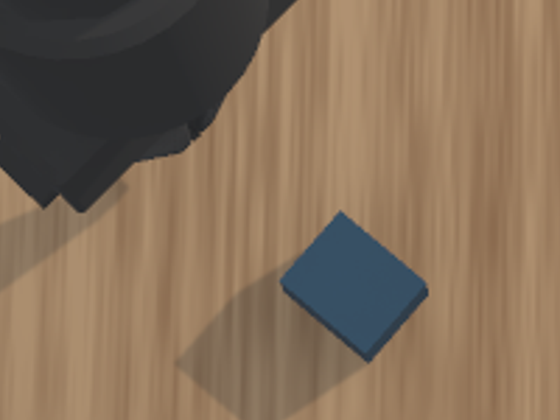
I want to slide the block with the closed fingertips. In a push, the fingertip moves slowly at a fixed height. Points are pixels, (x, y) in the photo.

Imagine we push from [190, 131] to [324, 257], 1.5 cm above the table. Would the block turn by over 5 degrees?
No
